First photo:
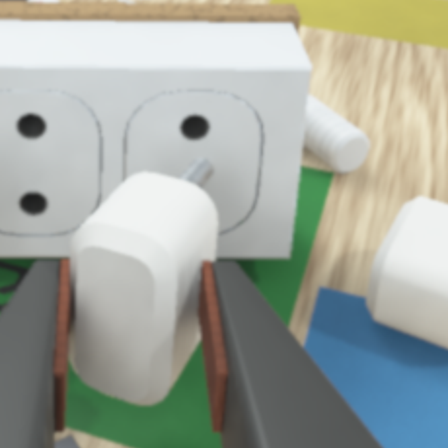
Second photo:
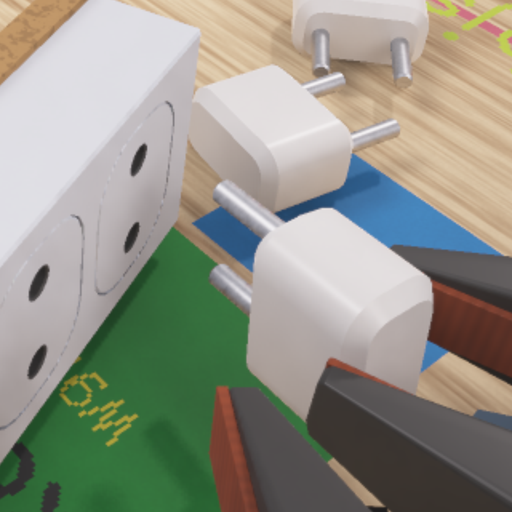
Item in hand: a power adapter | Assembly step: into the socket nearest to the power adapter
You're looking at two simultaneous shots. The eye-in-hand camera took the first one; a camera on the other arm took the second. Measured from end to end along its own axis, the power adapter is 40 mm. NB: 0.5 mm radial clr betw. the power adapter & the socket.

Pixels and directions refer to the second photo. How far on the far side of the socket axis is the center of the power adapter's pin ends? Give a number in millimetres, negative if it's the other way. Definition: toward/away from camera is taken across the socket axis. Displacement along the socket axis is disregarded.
0
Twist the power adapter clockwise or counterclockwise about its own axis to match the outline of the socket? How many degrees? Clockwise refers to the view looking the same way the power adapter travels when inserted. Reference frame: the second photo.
0°
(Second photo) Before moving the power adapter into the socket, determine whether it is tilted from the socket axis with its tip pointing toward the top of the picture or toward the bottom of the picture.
up
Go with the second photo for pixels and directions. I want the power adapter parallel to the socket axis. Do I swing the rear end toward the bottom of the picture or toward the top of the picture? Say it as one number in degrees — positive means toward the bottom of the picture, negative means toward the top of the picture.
-14
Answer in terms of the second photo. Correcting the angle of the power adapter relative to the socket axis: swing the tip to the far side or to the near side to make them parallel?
near side
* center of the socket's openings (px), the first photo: [192, 166]
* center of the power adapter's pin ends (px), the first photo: [200, 210]
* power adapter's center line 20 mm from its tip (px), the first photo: [160, 262]
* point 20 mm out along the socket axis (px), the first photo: [201, 224]
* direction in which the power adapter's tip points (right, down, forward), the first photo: [0.42, -0.29, 0.86]
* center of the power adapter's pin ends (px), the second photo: [218, 232]
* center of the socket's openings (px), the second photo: [135, 199]
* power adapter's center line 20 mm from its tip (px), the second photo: [299, 299]
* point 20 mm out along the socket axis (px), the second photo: [238, 242]
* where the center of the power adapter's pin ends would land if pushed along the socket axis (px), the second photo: [135, 198]
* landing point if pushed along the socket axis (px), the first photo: [193, 165]
